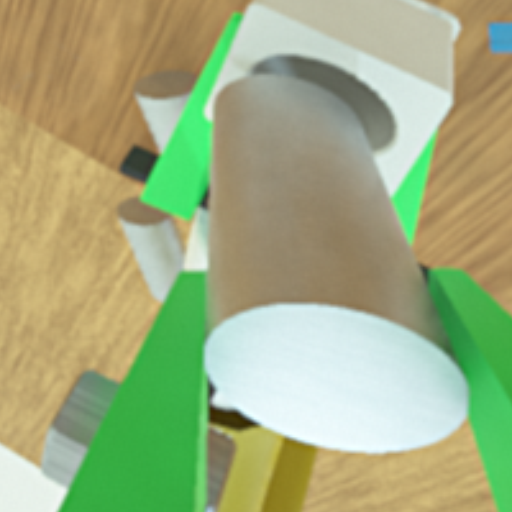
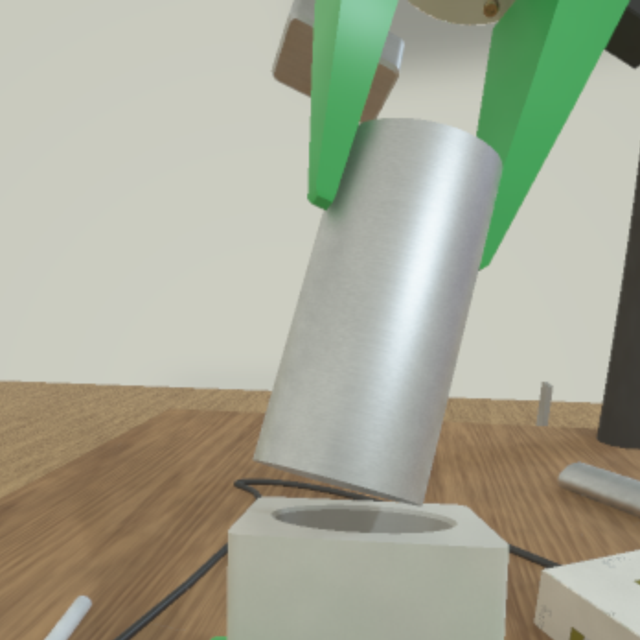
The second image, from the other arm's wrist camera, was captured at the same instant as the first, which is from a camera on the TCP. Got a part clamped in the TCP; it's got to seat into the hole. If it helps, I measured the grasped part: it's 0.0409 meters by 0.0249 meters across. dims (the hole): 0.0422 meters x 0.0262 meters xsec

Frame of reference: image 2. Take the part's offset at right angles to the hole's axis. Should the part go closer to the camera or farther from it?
Farther

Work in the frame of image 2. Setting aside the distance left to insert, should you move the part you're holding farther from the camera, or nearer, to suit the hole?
Farther

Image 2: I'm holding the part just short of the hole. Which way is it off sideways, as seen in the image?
Left.

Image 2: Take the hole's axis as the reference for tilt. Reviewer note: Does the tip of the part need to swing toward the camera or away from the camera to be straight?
The tip needs to swing 13° away from the camera.

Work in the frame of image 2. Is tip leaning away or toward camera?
toward

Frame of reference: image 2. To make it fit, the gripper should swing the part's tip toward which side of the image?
Right

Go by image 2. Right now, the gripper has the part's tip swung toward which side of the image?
Left
